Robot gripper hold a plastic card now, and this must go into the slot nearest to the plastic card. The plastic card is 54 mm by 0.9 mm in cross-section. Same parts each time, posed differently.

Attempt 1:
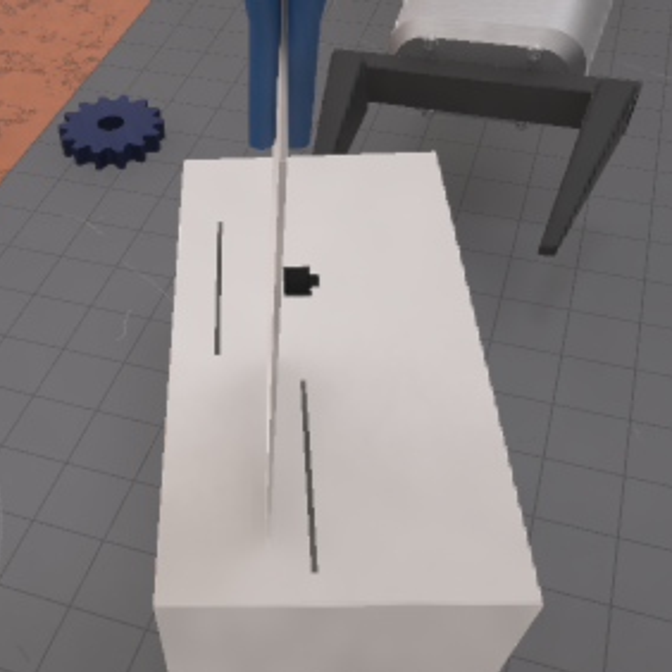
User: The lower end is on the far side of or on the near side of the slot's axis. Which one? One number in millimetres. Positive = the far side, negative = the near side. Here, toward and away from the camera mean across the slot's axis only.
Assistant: +7
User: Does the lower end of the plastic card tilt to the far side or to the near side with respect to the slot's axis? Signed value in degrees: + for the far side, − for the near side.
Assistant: +5

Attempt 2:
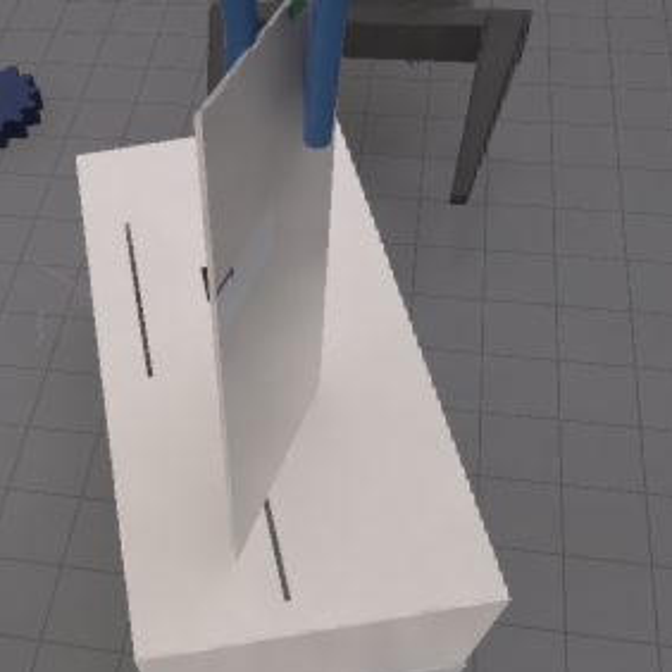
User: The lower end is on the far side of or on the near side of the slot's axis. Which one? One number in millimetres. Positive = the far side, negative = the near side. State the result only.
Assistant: +4
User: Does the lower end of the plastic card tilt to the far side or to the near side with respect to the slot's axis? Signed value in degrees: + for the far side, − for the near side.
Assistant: -8

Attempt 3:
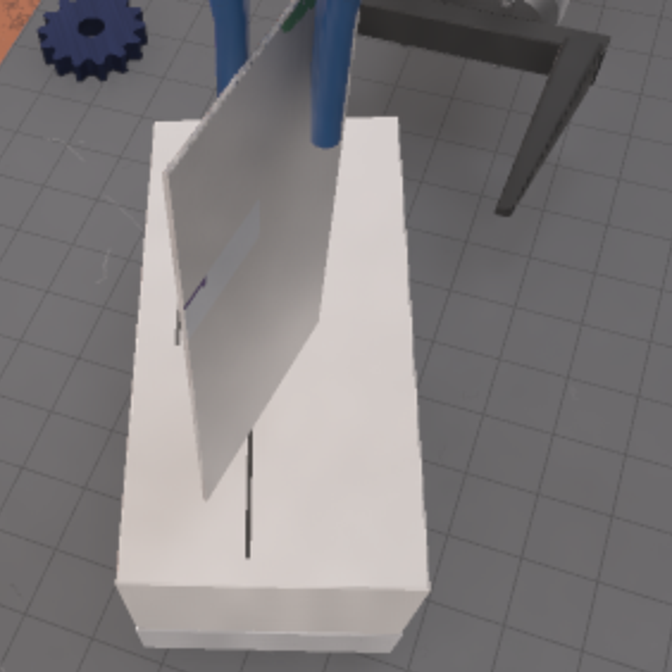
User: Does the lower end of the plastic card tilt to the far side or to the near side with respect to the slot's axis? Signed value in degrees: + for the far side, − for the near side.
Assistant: 0

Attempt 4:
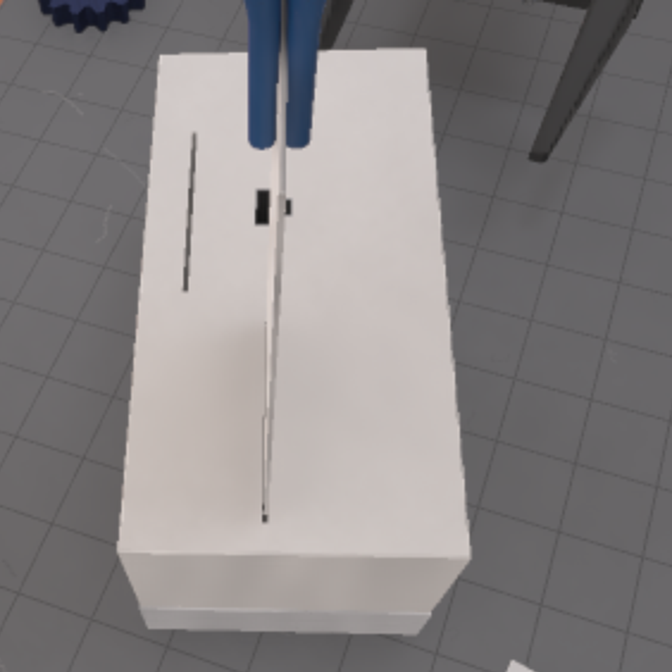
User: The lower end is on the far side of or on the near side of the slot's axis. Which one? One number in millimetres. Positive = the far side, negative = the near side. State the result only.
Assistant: 0
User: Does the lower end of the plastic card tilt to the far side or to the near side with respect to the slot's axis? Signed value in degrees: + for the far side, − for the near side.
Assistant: 0

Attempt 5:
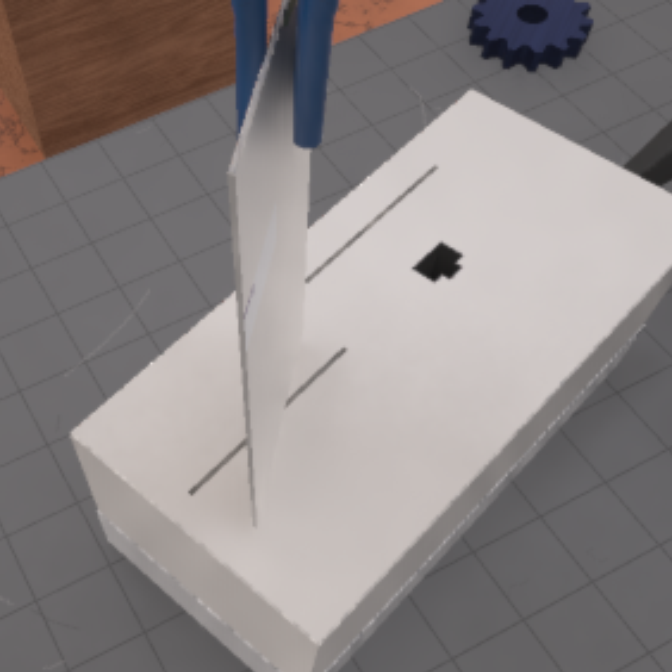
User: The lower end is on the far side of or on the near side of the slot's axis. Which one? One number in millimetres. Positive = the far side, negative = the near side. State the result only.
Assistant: -4
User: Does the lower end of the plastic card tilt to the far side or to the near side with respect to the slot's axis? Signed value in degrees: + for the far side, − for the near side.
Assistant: -1

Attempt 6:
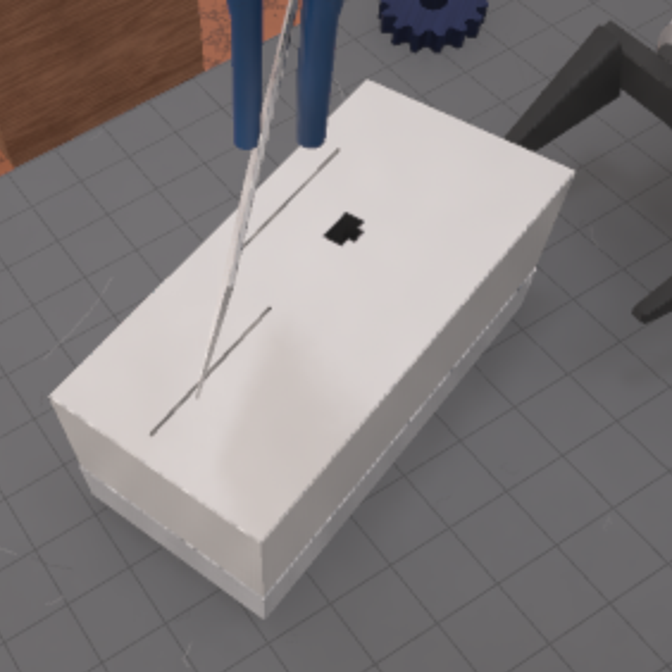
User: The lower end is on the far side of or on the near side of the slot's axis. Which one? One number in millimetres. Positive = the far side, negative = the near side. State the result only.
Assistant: -5
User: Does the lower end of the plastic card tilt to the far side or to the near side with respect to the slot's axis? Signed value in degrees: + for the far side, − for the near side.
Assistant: +27

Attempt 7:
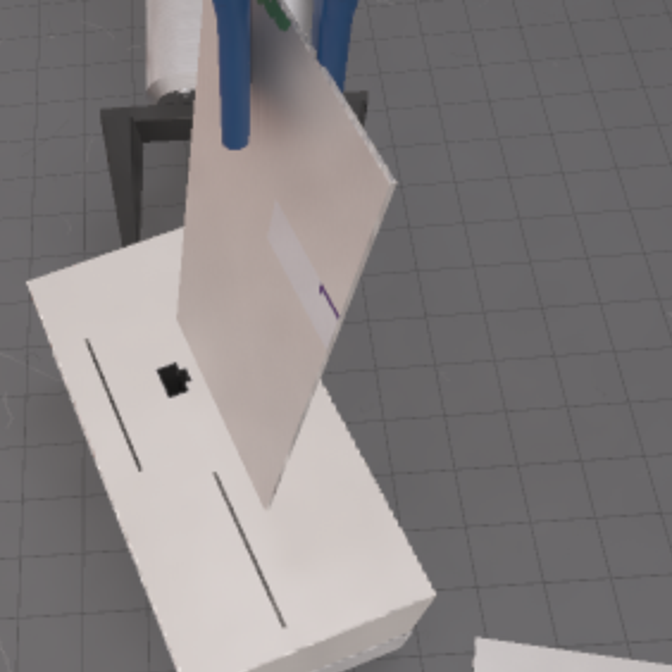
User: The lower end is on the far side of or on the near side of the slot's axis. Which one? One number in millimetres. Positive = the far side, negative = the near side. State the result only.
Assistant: +9
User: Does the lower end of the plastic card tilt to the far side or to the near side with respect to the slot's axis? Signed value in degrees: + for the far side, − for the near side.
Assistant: -1
